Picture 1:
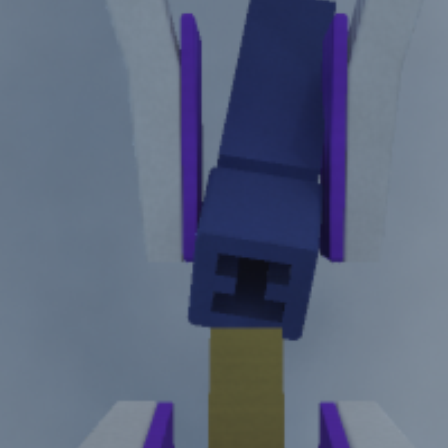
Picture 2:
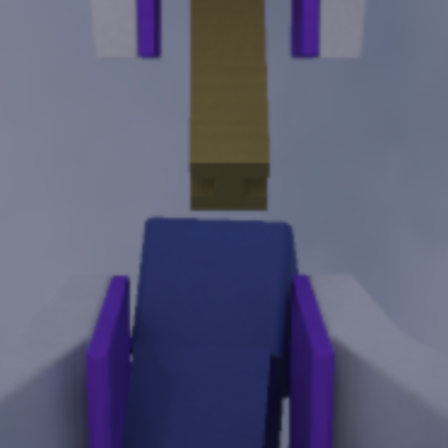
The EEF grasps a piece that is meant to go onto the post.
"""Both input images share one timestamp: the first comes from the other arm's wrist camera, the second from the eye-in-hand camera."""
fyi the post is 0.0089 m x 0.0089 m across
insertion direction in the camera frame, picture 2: [-0.01, -0.88, 0.48]
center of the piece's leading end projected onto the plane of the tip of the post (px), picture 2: (224, 181)
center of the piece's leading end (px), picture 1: (250, 288)

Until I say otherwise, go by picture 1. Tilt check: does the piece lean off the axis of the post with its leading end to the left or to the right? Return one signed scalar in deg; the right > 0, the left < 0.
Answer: -5.4

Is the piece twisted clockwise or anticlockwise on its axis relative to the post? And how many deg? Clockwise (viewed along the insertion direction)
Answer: anticlockwise, 6.2 deg
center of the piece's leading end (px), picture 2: (225, 247)

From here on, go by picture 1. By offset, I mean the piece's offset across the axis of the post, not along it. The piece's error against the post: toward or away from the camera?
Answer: Toward
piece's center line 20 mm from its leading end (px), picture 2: (208, 423)

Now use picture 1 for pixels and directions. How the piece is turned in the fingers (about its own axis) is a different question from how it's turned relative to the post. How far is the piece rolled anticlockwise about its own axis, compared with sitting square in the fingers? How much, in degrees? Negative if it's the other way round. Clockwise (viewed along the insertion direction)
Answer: 6.8

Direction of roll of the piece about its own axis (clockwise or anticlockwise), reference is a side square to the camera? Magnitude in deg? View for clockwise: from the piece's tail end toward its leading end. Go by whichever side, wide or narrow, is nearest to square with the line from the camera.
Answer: anticlockwise, 0.1 deg
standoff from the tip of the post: 9.0 mm

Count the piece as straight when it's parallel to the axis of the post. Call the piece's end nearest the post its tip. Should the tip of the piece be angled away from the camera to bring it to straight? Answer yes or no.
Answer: yes
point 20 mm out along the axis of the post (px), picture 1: (246, 231)
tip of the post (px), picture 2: (229, 187)
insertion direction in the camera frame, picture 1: [0.00, 0.86, -0.51]
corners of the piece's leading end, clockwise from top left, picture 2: (143, 215), (292, 220), (299, 276), (166, 271)
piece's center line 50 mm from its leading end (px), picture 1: (279, 92)
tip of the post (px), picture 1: (246, 350)

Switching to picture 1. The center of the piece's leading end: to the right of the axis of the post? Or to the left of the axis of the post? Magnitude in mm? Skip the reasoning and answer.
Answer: right, 0.5 mm

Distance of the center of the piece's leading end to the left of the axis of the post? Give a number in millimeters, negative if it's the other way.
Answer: -0.5
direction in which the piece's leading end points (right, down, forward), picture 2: [0.09, -0.95, 0.29]
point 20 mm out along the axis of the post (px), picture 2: (231, 339)
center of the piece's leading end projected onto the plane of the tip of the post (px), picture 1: (250, 344)

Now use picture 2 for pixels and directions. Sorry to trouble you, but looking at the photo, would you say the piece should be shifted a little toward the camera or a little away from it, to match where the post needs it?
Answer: away
